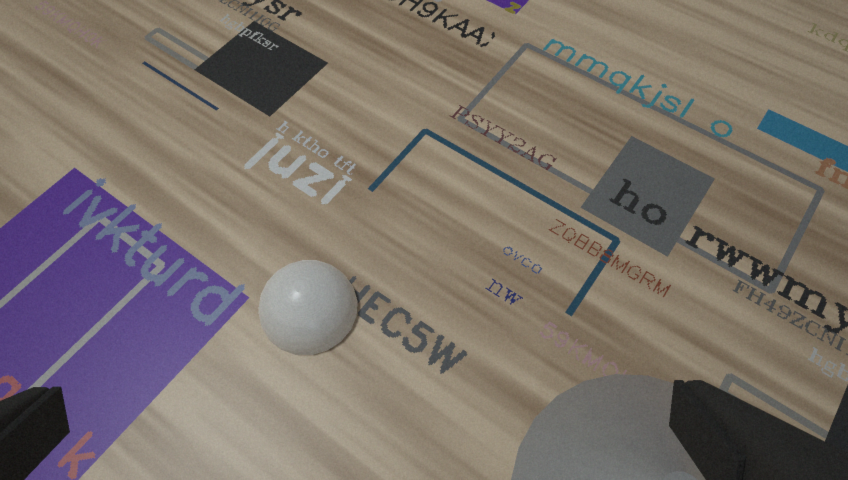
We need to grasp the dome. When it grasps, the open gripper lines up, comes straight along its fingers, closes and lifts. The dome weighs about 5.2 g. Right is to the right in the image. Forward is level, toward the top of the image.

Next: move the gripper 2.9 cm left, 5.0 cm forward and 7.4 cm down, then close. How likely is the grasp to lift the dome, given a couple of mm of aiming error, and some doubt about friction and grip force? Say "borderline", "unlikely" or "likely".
borderline
